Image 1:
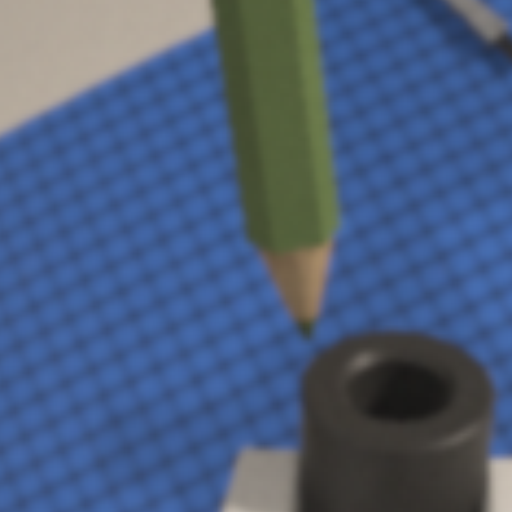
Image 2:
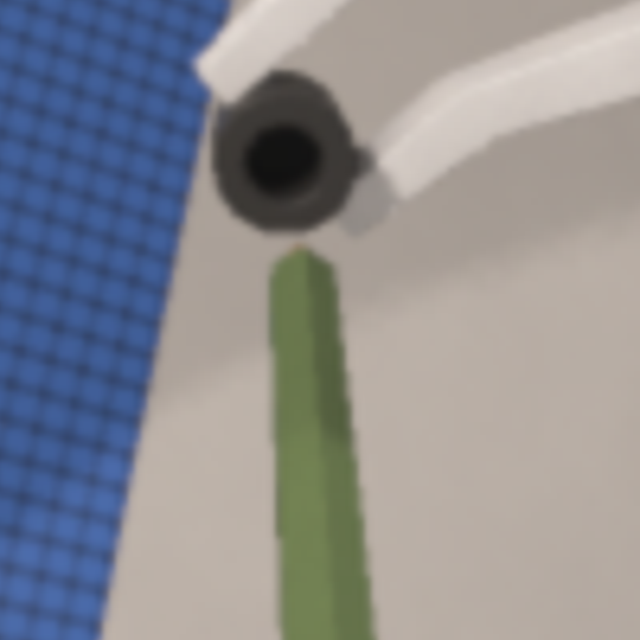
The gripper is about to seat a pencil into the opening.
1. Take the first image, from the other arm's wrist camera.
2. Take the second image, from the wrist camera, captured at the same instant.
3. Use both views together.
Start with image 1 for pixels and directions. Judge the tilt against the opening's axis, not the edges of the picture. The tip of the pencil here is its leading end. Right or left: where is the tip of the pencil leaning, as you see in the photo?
right
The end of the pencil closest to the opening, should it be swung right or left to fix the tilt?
It should be swung left.
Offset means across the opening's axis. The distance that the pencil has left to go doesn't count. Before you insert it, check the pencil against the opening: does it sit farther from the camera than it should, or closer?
Farther
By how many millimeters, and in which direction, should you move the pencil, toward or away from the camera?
5.3 mm toward the camera
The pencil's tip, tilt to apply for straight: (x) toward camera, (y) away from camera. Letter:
y
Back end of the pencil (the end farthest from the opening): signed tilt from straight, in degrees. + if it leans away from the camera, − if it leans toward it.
8.4°
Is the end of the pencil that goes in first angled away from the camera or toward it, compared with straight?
toward
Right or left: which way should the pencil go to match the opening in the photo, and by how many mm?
Right, 7.8 mm
